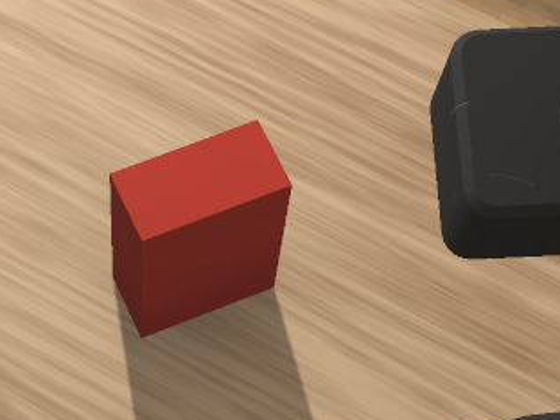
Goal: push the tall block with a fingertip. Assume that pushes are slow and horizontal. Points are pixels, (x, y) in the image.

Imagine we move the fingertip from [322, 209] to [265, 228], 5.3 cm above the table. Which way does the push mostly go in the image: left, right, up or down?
left

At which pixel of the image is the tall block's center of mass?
[196, 234]

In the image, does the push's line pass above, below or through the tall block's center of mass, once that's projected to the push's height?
Below it

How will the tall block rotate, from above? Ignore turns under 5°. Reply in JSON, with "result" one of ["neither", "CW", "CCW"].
{"result": "CW"}
